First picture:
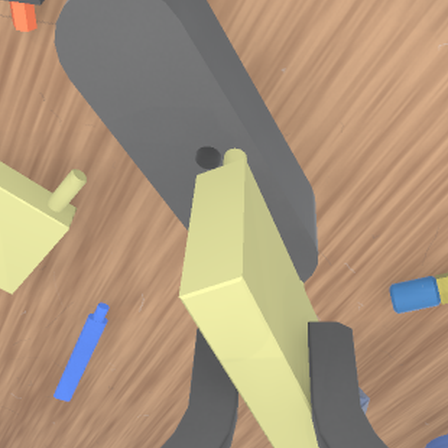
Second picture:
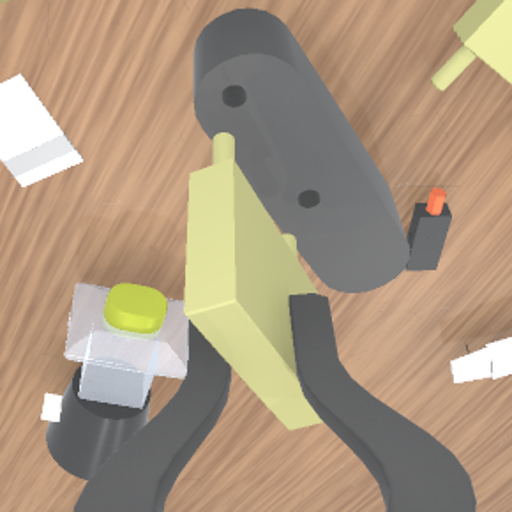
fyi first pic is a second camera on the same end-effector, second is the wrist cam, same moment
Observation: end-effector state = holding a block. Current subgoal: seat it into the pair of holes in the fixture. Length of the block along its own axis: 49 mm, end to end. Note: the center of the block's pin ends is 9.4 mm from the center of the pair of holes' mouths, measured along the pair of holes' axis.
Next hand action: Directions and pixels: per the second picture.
Tilt the block's tail end 2 degrees to the right and 6 degrees toward the viewer, pivoting on its leading end. Roll it 6 degrees anticlockwise, as seen from its tail end. Move the block 5.1 mm to the right and 4.3 mm toward the viewer. Then guide it straight in.

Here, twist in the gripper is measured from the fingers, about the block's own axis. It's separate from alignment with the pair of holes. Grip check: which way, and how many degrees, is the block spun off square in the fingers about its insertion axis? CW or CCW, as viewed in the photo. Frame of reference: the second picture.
CCW 21°

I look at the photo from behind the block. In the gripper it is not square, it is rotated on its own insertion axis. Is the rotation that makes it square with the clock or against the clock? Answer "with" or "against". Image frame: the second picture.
with
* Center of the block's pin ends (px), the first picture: (267, 226)
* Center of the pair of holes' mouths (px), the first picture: (247, 216)
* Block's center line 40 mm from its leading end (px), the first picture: (271, 356)
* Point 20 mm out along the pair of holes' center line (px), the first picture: (243, 274)
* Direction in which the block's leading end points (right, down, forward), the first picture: [-0.03, -0.63, 0.78]
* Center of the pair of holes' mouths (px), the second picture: (273, 150)
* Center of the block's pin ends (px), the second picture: (256, 192)
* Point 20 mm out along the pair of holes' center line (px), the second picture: (281, 204)
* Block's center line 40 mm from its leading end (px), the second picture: (264, 336)
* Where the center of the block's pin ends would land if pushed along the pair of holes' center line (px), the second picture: (254, 167)
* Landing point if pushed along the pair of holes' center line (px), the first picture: (267, 200)

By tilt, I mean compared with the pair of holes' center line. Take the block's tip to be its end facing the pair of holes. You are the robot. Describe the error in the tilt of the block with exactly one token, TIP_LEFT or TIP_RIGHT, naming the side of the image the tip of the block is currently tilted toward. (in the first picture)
TIP_LEFT

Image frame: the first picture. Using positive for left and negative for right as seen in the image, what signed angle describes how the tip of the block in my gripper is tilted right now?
2°
